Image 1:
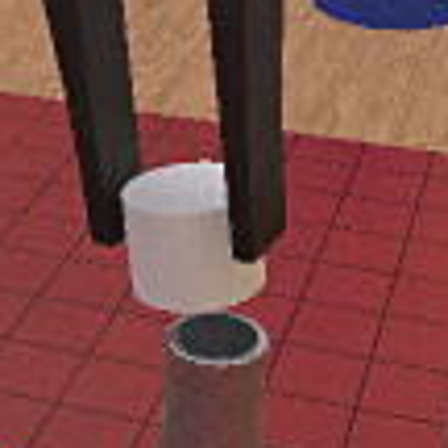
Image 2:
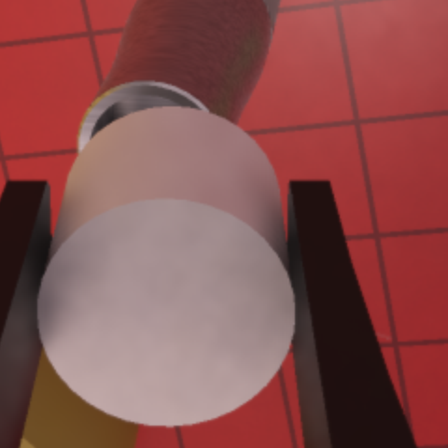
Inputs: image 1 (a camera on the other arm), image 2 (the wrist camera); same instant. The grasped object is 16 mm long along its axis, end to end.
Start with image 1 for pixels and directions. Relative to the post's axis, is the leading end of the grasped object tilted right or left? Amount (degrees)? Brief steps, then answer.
Leading end at [199, 282]
10 mm back along its center line: [192, 224]
If it were straight, that would be at [201, 225]
The difference has a component of 9.1 px left
At about 6.52 px/mm, that's 9.1 / 6.52 = 1.4 mm
Its tail end leans asin(1.4 / 10) = 8° that way, so its leading end points right
Answer: right, 8°
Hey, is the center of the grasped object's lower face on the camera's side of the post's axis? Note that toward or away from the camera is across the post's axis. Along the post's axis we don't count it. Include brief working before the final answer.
Image 1: leading end at [199, 282], post at [217, 335]
Image 2: leading end at [172, 204], post at [150, 153]
Let g be the gap along the axis, d the offset away from image 1's camera, and s the offset to the right in image 1
s ≈ -3.2 mm
In image 1 it looks 8.0 mm out along the axis: 0.85 g + 0.53 d = 8.0
In image 2 it looks 3.8 mm across the axis (right is positive): 0.71 d - 0.71 s = 3.8
Solving: g = 8.1 mm, d = 2.2 mm
Answer: no
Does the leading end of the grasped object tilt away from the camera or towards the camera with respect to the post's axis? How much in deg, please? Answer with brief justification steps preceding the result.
If it were straight, the grasped object would be seen about 60° from end-on
It's seen about 64° from end-on
Its tail end leans 64 - 60 = 4° away from the camera, so its leading end points towards the camera
Answer: towards, 4°
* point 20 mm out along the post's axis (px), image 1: [223, 222]
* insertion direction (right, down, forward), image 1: [0.01, 0.88, 0.47]
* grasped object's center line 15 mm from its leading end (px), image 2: [166, 306]
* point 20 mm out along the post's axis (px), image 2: [102, 270]
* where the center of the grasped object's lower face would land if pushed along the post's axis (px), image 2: [186, 162]
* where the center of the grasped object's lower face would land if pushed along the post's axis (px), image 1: [197, 326]
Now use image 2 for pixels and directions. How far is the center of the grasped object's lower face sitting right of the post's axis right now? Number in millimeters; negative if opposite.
3.8
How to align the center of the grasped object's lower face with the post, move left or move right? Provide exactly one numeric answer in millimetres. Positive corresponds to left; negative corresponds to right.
3.8
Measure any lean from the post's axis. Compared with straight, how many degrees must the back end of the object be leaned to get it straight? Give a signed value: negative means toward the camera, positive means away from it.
+3°
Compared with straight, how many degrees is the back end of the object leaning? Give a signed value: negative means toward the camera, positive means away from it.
-3°
